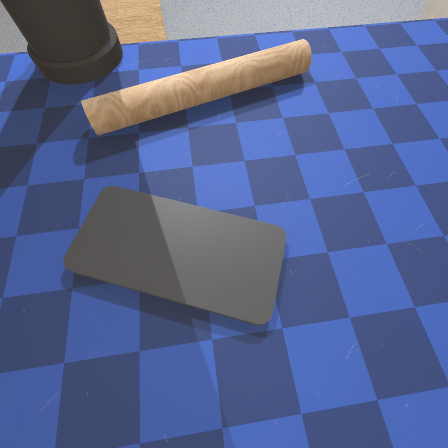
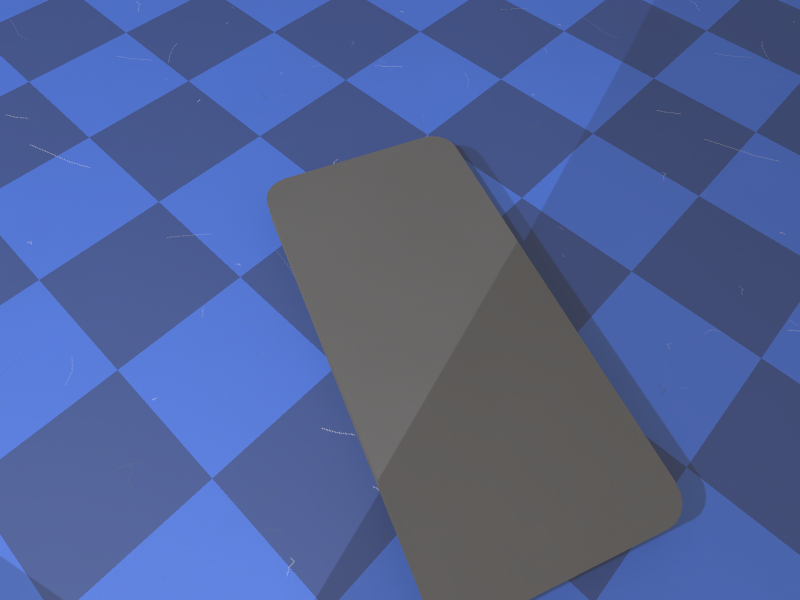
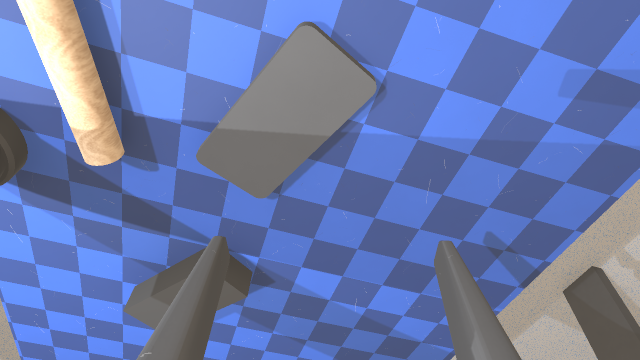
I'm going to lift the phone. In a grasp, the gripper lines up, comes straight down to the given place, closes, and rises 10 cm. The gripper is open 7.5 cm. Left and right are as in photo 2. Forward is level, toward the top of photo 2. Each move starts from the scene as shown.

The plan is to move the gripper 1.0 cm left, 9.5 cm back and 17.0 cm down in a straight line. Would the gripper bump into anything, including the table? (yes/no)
yes

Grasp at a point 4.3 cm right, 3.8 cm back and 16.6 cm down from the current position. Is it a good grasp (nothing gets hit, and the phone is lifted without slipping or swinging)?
No

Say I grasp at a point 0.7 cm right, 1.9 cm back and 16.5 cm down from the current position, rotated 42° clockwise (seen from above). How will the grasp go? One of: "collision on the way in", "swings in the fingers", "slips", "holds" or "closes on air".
holds

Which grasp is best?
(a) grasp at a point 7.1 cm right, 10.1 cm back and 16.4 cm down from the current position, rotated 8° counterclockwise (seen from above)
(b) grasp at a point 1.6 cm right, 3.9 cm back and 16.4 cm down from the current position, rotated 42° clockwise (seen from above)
(b)

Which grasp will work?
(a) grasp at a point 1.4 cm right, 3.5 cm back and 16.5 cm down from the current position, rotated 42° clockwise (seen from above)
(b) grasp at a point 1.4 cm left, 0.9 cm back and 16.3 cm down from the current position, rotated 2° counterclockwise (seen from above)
(a)

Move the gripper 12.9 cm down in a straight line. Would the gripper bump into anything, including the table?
No
